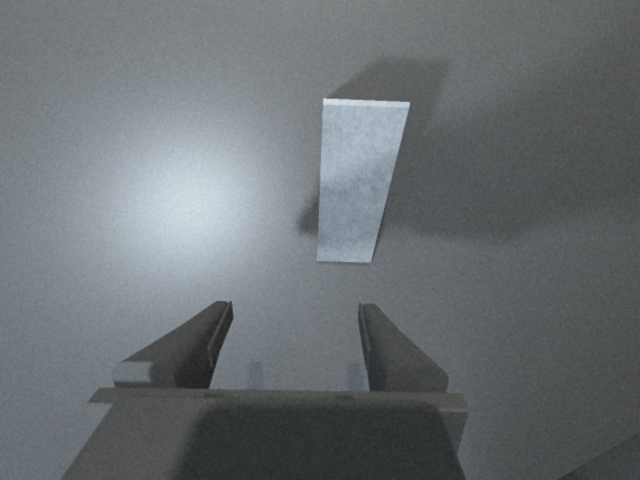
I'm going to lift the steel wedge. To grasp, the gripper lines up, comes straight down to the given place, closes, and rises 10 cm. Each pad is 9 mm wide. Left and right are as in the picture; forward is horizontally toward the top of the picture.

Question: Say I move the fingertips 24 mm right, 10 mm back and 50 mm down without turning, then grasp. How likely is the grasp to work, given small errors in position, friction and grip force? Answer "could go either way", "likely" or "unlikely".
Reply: unlikely
